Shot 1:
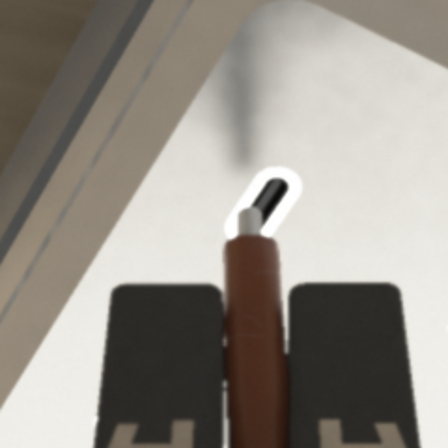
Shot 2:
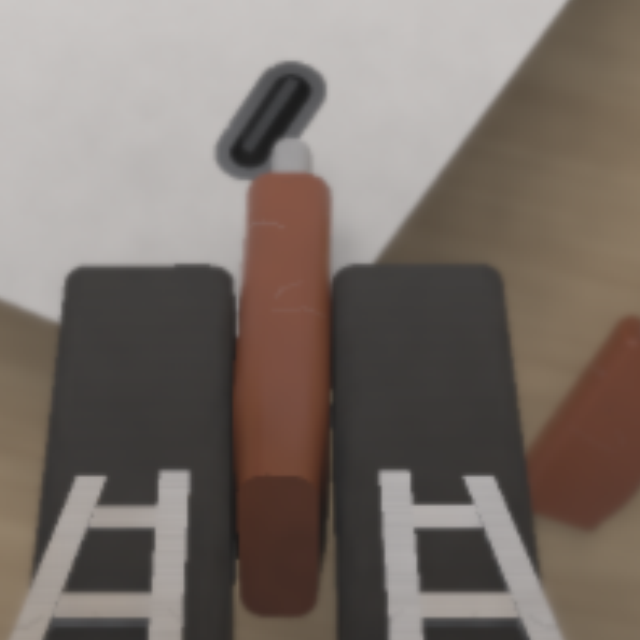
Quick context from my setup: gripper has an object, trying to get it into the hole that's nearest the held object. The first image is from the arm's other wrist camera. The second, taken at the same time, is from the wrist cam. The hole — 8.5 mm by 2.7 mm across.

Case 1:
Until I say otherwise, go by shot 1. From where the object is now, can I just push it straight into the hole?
Not yet. Roll the object 29° clockwise, as seen from its rear end. Shift the object 1.4 mm to the right and 0.9 mm away from the viewer. Then push it straight in.
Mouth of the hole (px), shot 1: (262, 207)
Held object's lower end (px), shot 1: (248, 238)
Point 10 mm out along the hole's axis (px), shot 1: (263, 267)
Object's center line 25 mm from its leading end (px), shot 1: (257, 420)
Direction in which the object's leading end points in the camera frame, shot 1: [-0.01, -0.60, 0.80]
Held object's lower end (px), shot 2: (292, 188)
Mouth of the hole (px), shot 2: (270, 121)
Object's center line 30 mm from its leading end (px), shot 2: (280, 500)
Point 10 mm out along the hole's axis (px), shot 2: (270, 211)
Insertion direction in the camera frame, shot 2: [0.02, -0.58, 0.82]
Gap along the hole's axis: 6.4 mm
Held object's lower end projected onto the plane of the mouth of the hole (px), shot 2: (291, 132)
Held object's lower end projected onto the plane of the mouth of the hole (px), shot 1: (248, 200)
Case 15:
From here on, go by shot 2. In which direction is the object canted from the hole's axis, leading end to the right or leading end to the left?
Right
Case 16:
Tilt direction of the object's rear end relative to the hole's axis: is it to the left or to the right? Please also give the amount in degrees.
Left, 2°
